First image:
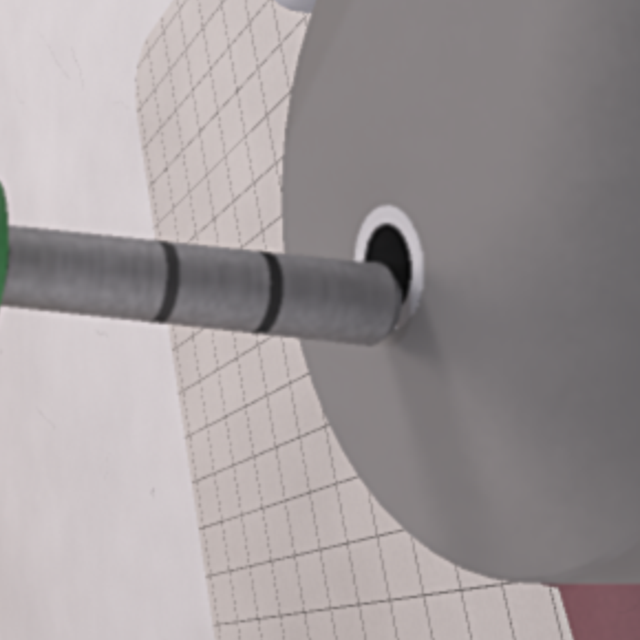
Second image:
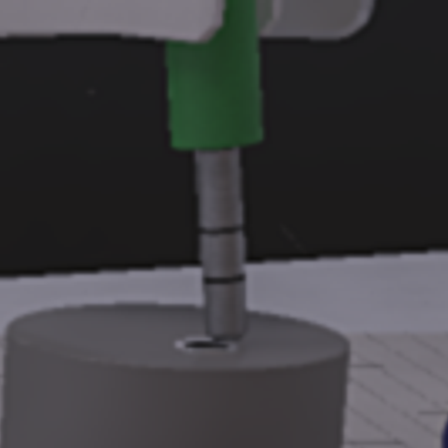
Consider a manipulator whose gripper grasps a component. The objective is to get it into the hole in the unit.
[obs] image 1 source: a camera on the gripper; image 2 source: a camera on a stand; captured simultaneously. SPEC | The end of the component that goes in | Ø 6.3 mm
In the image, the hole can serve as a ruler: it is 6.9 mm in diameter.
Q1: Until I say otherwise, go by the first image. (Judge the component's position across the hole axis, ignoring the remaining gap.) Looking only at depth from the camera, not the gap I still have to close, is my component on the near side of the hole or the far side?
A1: It's on the near side.
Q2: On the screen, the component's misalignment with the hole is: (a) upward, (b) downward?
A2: (b) downward
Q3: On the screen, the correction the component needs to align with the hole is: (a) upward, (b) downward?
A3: (a) upward
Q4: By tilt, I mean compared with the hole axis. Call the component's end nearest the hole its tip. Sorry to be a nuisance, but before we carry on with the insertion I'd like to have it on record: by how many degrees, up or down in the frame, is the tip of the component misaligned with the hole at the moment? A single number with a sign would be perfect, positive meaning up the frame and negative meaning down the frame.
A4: -7°
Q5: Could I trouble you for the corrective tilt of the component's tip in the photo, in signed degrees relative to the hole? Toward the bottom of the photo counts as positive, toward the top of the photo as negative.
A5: -7°
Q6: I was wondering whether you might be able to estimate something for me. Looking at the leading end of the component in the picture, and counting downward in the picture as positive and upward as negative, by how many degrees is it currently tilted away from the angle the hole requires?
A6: +7°
